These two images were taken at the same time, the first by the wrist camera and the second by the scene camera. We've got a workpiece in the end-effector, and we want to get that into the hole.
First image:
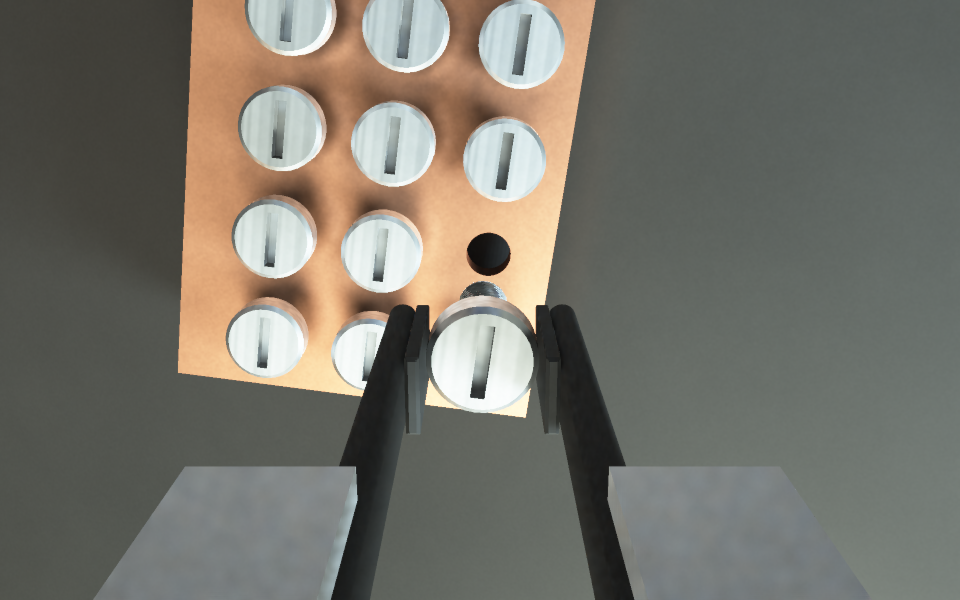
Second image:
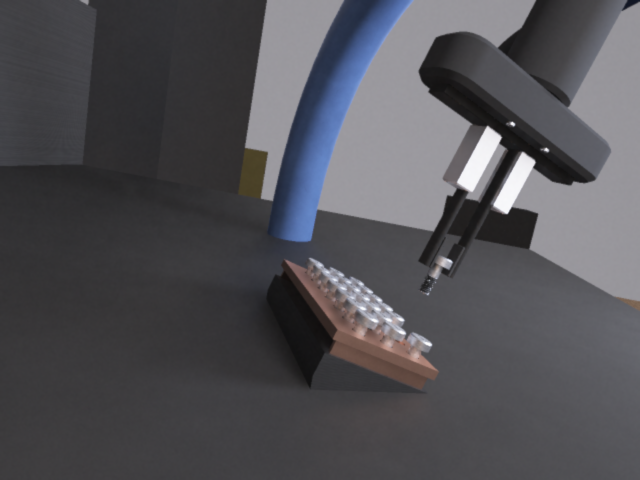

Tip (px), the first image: (482, 303)
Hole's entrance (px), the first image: (488, 254)
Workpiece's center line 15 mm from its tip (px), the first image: (482, 333)
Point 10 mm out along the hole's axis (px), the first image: (488, 266)
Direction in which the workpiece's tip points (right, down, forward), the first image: [0.00, -0.29, 0.96]
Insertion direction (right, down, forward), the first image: [0.00, -0.29, 0.96]
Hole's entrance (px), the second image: (399, 341)
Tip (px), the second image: (423, 292)
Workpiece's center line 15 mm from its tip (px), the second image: (433, 272)
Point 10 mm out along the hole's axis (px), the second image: (406, 328)
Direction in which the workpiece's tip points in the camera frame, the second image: [-0.45, 0.89, 0.08]
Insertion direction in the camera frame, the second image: [-0.46, 0.89, 0.08]
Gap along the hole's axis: 37 mm
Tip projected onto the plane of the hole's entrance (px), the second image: (397, 340)
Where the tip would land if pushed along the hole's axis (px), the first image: (482, 250)
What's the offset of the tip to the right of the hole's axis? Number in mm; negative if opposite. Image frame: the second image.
-1
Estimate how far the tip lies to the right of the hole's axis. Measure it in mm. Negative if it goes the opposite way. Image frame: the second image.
-1
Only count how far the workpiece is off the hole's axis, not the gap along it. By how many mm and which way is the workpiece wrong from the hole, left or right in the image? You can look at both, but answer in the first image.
1 mm left
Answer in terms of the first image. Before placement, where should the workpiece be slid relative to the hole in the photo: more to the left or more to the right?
It should be slid more to the right.
